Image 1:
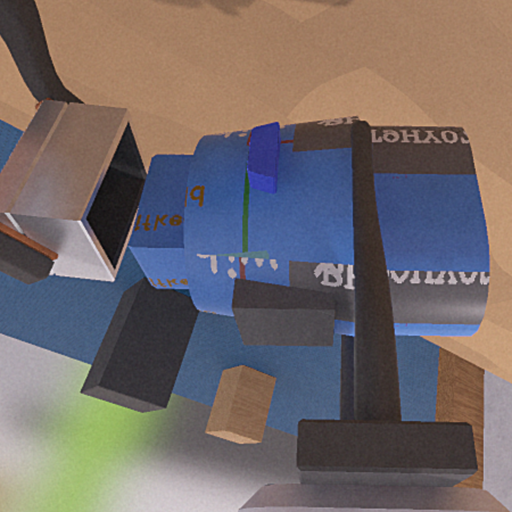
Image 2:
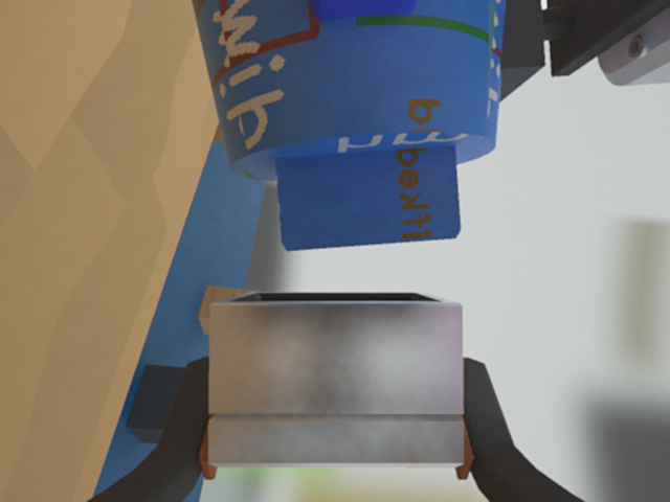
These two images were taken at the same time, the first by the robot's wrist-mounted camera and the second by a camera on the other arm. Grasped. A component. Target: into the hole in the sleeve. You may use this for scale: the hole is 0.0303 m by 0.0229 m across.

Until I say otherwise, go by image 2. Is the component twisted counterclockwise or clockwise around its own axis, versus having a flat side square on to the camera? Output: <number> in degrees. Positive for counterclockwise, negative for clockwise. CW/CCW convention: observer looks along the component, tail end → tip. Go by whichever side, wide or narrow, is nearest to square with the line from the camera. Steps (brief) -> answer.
Across its tip, its midline runs from (292, 250) to (440, 239)
Square to the camera, that would run from (292, 250) to (442, 239)
So it's rolled about 5° counterclockwise
Answer: 5

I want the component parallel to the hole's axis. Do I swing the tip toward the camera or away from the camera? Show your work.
If it were straight, the component would be seen about 93° from end-on
It's seen about 89° from end-on
Its tail end leans 93 - 89 = 4° toward the camera, so its tip points away from the camera
Answer: toward

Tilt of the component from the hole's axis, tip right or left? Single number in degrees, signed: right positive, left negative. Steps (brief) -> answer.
Tip at (366, 244)
30 mm back along its center line: (354, 80)
If it were straight, that would be at (366, 83)
The difference has a component of 11.9 px left
At about 5.45 px/mm, that's 11.9 / 5.45 = 2.2 mm
Its tail end leans asin(2.2 / 30) = 4° that way, so its tip points right
Answer: 4

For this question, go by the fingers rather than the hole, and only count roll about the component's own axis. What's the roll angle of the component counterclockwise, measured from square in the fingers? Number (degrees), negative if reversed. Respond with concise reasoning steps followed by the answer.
Across its tip, its midline runs from (292, 250) to (440, 239)
Square in the fingers, that would run from (292, 250) to (440, 239)
So it's rolled about 0°
Answer: 0

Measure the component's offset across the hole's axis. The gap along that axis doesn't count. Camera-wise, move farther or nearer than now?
Nearer

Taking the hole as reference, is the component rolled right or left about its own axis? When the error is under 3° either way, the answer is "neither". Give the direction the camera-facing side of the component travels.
neither

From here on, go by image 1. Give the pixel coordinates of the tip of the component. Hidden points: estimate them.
(151, 221)

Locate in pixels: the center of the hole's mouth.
(121, 196)

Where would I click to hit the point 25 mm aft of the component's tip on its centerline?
(245, 222)

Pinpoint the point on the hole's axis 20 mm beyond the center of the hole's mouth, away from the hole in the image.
(195, 204)

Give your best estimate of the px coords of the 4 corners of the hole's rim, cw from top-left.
(128, 125), (147, 179), (115, 265), (88, 217)

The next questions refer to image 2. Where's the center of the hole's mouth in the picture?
(336, 296)

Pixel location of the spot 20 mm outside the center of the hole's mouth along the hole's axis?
(336, 184)

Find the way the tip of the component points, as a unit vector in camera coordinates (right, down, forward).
[0.07, 1.00, 0.02]

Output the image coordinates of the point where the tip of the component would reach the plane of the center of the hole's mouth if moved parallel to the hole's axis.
(366, 295)

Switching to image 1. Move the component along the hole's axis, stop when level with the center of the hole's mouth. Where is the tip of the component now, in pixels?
(117, 217)
